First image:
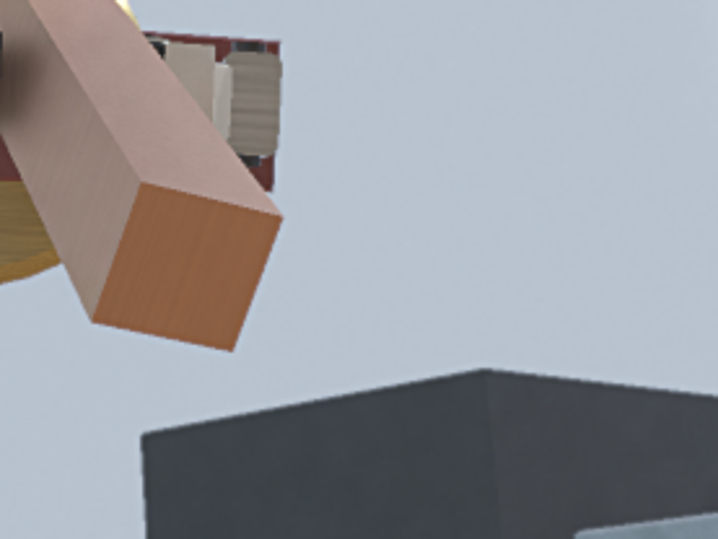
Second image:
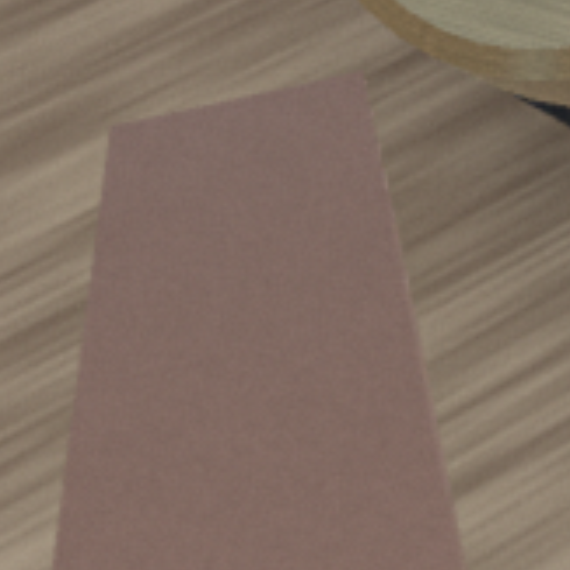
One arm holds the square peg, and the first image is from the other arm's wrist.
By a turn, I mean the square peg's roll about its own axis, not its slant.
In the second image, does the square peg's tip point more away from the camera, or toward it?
Away
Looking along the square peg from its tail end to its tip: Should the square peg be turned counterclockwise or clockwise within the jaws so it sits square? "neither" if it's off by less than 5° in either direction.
Clockwise
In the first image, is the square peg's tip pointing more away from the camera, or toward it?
Toward
